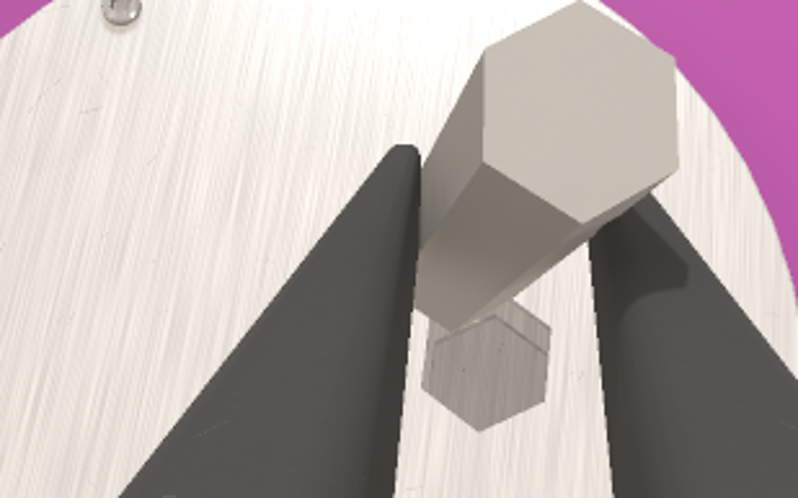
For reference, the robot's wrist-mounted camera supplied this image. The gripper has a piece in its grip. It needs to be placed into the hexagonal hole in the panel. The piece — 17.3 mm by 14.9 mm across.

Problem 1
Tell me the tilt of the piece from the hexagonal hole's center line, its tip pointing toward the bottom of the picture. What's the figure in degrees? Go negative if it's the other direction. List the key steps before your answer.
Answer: Tip at [454, 258]
50 mm back along its center line: [519, 180]
If it were straight, that would be at [439, 111]
The difference has a component of 65.2 px toward the bottom of the picture
At about 10.32 px/mm, that's 65.2 / 10.32 = 6.3 mm
Its tail end leans asin(6.3 / 50) = 7° that way, so its tip points toward the top of the picture
Final answer: -7
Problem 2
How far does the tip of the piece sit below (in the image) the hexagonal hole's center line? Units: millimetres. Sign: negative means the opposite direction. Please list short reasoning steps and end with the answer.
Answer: Tip at [454, 258], hexagonal hole at [486, 357]
Gap along the axis ≈ 37.1 mm
Pushed straight in, it lands at [461, 331]
Its miss has a component of 26.5 px toward the top of the picture
Scale that way ≈ 7.31 px/mm
Offset = 26.5 / 7.31 = 3.6 mm
Final answer: -3.6
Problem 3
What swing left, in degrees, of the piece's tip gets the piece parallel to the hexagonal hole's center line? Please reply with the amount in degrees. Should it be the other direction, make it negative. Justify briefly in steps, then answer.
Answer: Tip at [454, 258]
50 mm back along its center line: [519, 180]
If it were straight, that would be at [439, 111]
The difference has a component of 80.6 px right
At about 10.69 px/mm, that's 80.6 / 10.69 = 7.5 mm
Its tail end leans asin(7.5 / 50) = 9° that way, so its tip points left
Final answer: -9
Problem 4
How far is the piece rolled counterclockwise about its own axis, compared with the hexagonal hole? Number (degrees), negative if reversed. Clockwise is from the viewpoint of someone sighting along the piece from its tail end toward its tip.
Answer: 6
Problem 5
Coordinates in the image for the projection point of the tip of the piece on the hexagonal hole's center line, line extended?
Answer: [483, 288]
